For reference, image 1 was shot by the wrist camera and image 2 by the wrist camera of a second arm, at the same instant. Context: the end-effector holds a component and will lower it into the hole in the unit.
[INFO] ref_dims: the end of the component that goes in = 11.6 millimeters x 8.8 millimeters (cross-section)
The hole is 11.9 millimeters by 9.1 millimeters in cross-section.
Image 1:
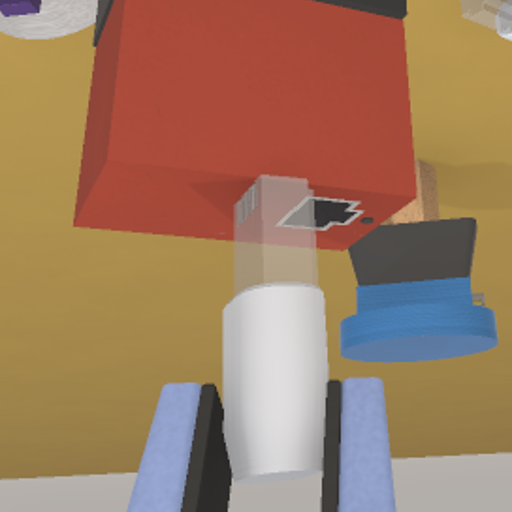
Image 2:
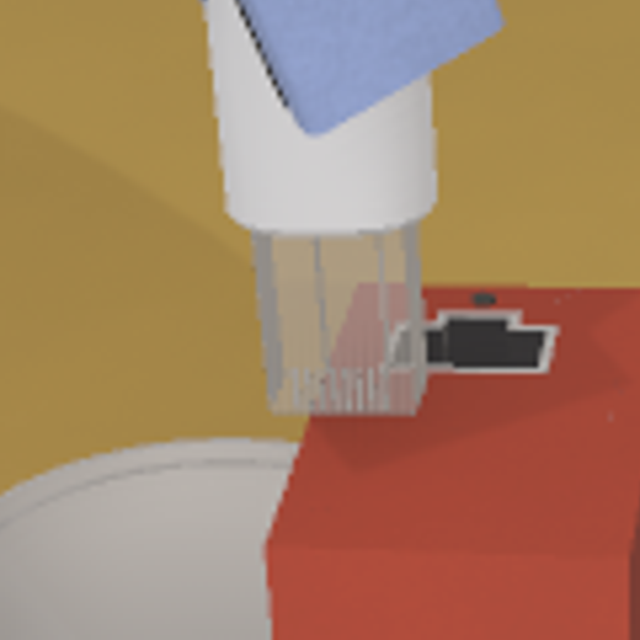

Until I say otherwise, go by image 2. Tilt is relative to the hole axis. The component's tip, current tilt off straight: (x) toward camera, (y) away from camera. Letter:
x
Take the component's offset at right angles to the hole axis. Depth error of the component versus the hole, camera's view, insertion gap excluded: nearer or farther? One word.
nearer
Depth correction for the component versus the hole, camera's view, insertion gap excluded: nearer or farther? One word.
farther
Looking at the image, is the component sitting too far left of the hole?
Yes
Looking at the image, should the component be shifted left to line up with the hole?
No
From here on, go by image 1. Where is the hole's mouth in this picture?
x=316, y=214
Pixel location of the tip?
x=269, y=191
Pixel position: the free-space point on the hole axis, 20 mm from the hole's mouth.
x=318, y=349
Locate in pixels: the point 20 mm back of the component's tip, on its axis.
x=274, y=337
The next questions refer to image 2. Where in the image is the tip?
x=349, y=398
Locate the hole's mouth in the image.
x=469, y=348
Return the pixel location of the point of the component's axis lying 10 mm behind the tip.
x=338, y=273
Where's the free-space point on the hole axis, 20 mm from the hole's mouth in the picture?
x=460, y=99
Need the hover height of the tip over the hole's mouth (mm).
0.6
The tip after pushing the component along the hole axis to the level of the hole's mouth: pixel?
x=350, y=405
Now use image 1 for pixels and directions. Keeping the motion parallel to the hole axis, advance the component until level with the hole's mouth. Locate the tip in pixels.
x=269, y=187
